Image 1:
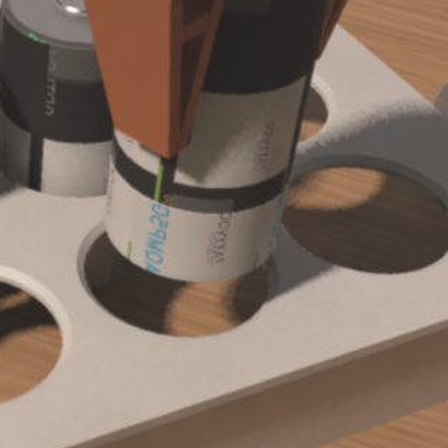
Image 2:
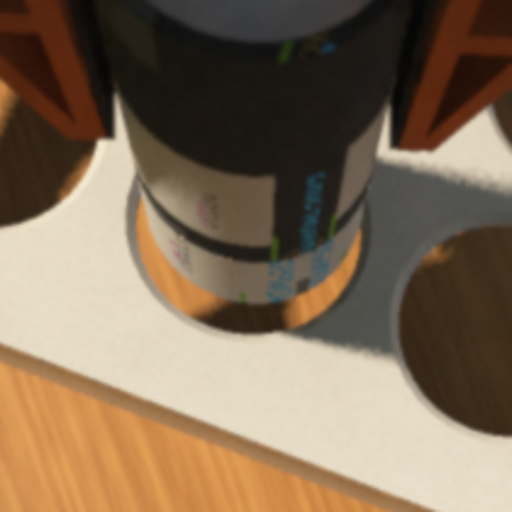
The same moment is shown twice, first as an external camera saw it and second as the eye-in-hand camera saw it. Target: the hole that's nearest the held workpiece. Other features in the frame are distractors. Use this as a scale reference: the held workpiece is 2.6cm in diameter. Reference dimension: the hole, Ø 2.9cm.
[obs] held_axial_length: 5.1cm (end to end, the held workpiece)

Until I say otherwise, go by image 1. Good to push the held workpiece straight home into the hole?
Yes. It's lined up and straight, so guide it straight in.
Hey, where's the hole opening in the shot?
(177, 267)
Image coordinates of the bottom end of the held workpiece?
(190, 226)
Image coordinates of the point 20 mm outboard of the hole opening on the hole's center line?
(193, 163)
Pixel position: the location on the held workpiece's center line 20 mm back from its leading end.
(208, 116)
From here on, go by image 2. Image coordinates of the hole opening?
(249, 222)
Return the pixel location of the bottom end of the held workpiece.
(254, 199)
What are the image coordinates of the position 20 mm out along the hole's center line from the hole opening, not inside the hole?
(248, 144)
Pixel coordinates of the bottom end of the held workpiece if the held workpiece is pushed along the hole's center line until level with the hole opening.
(254, 228)
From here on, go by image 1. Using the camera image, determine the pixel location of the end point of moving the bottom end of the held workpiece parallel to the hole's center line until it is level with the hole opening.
(183, 268)
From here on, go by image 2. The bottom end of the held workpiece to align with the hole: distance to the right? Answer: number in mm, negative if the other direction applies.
-0.6
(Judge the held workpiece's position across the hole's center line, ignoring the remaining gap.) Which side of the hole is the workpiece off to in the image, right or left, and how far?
Right, 0.6 mm
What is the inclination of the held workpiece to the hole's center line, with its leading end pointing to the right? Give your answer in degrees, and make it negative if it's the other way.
0
